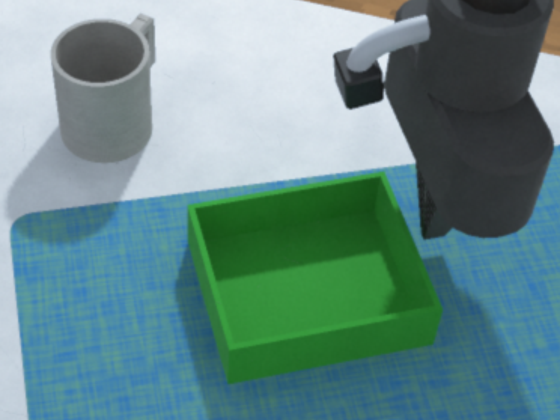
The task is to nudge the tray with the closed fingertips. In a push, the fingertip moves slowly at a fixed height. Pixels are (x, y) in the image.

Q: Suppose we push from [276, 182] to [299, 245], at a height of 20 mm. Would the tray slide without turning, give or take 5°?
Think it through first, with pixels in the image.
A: In the image, it goes mostly down.
The center of mass is at [308, 279]. Projected to the push's height, it's at [308, 273].
The push's line passes through the center of mass.
Pushing down, through the center of mass, slides it with almost no turn.
Answer: Yes.
